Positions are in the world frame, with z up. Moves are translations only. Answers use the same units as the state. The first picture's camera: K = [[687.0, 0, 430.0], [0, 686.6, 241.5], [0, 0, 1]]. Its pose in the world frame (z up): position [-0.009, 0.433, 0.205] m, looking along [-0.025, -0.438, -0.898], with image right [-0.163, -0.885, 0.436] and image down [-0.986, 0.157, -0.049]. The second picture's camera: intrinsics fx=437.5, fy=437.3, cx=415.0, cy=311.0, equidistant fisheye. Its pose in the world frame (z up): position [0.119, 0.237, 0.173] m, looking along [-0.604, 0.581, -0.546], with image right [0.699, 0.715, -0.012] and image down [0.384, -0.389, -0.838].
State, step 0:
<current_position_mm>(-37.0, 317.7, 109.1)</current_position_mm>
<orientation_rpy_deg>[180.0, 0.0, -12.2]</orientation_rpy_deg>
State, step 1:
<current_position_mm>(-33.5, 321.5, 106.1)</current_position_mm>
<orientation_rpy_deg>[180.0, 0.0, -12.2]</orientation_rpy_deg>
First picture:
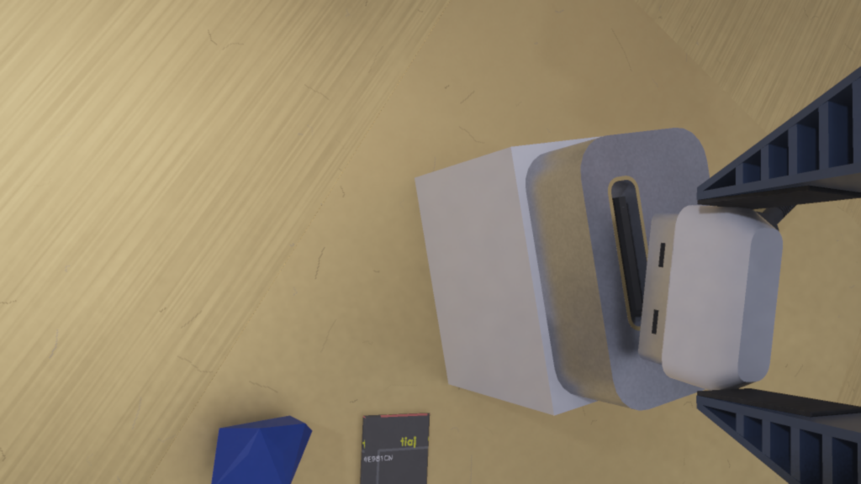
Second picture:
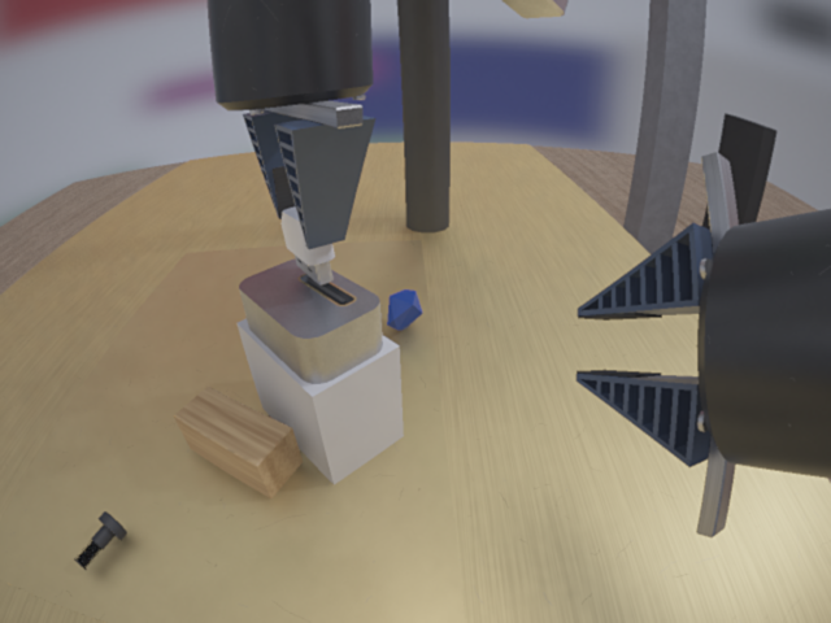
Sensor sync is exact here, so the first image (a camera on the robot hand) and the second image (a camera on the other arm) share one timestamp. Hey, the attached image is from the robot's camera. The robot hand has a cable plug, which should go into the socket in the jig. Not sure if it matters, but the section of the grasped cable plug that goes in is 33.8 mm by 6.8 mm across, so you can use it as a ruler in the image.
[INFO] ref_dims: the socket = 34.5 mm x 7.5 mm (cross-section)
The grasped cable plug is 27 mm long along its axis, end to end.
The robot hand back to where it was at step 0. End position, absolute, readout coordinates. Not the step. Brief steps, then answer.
Now at (-33.5, 321.5, 106.1)
Move by (-3.5, -3.8, 3.0)
x: -33.5 - 3.5 = -37.0
y: 321.5 - 3.8 = 317.7
z: 106.1 + 3.0 = 109.1
Answer: (-37.0, 317.7, 109.1)
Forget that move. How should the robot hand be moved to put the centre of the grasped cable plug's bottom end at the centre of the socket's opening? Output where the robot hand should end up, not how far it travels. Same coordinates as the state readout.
(-25.6, 321.7, 101.0)
